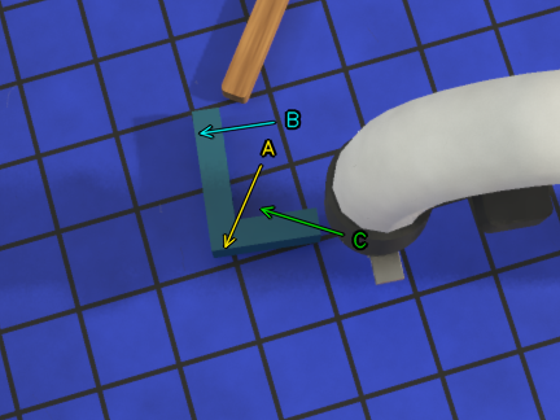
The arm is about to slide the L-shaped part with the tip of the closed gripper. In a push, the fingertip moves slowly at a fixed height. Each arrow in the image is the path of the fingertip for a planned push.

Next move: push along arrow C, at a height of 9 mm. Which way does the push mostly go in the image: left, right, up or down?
left

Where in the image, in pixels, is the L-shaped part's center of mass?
(238, 200)

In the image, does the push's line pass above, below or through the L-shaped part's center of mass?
Through it

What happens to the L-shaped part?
It slides along with almost no turn.
